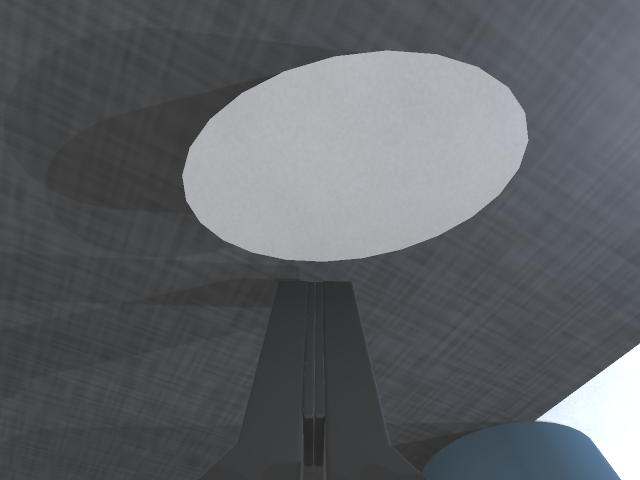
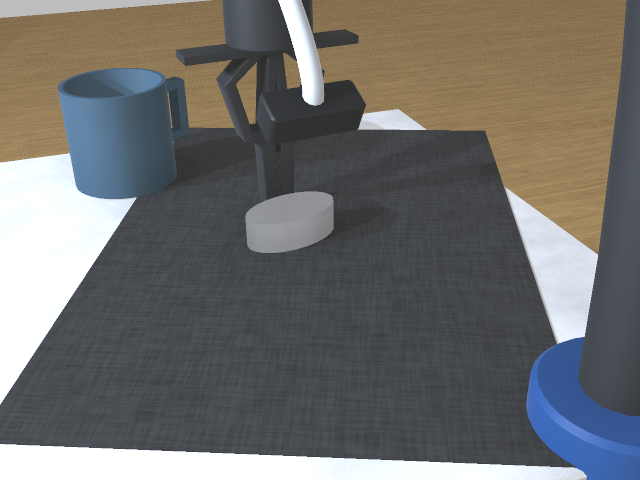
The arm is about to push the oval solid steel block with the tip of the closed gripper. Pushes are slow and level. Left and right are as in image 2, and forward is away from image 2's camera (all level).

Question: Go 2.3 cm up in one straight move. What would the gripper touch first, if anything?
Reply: Nothing
